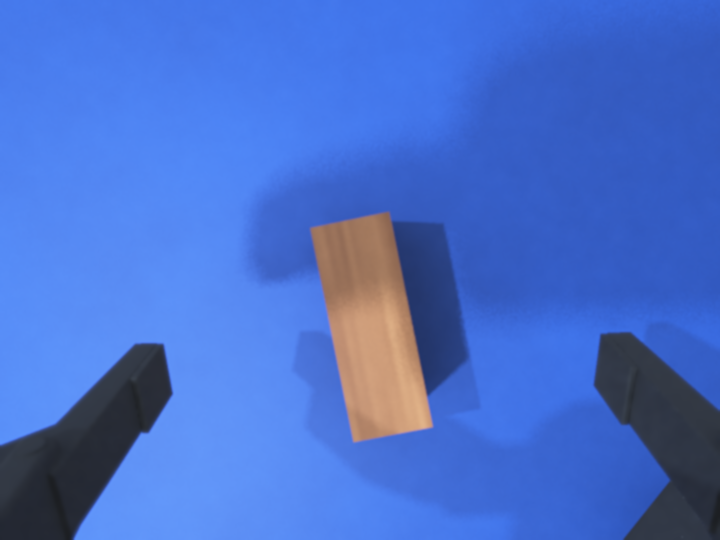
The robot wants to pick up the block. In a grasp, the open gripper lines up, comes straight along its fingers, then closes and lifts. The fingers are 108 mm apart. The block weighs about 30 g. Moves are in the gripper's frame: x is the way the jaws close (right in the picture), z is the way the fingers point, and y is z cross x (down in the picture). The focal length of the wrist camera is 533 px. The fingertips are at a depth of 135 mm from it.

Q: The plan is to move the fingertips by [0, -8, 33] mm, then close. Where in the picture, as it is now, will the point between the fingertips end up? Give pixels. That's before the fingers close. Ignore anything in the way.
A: [377, 286]

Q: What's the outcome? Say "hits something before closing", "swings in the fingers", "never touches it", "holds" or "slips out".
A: holds
